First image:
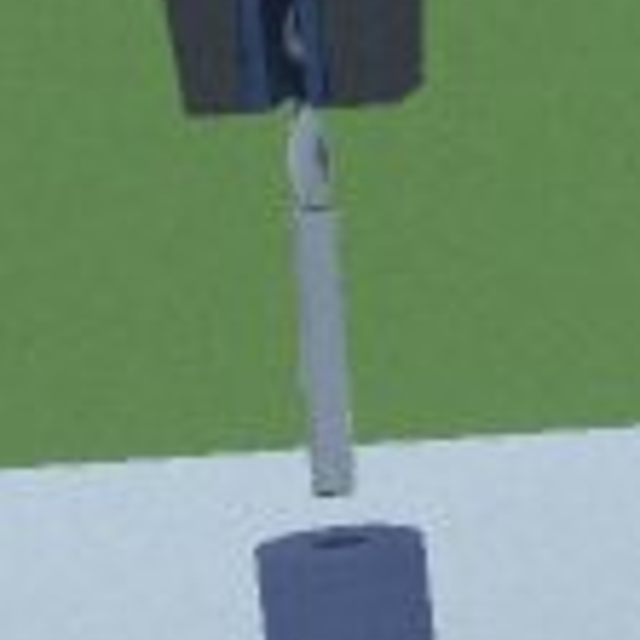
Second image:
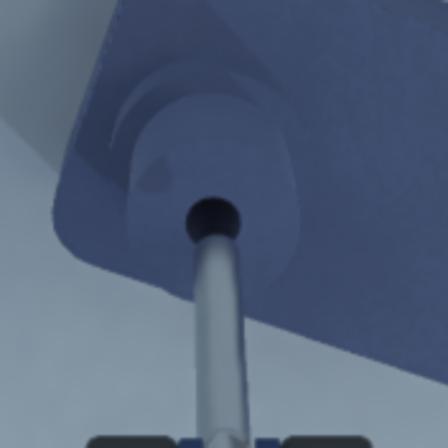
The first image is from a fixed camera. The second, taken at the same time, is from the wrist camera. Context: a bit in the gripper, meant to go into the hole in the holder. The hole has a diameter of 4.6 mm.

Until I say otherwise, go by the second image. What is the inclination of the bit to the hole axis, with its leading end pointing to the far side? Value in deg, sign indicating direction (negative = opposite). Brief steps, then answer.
If it were straight, the bit would be seen about 20° from end-on
It's seen about 33° from end-on
Its rear end leans 33 - 20 = 13° to the far side, so its leading end points to the near side
Answer: -13
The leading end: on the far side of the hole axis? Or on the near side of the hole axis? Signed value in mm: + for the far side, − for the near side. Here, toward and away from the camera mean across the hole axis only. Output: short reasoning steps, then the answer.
The second image: leading end at [216, 252], hole at [213, 223]
The first image: leading end at [334, 496], hole at [339, 542]
Let g be the gap along the axis, d the offset away from the second image's camera, and s the offset to the right in the second image
s ≈ 0.2 mm
In the second image it looks 2.3 mm out along the axis: 0.32 g + 0.95 d = 2.3
In the first image it looks 4.0 mm out along the axis: 0.98 g + 0.2 d + 0.03 s = 4.0
Solving: g = 3.8 mm, d = 1.1 mm
Answer: +1.1
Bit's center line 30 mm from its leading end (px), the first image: [309, 148]
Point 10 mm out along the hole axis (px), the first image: [327, 428]
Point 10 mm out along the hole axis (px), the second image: [215, 266]
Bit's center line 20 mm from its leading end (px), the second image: [222, 407]
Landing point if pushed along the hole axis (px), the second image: [215, 236]
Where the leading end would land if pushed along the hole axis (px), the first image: [338, 539]
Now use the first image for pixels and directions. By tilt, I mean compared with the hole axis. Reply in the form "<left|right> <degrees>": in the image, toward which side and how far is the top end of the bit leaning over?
right 2
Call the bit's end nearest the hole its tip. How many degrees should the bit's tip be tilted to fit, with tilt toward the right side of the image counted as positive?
2°
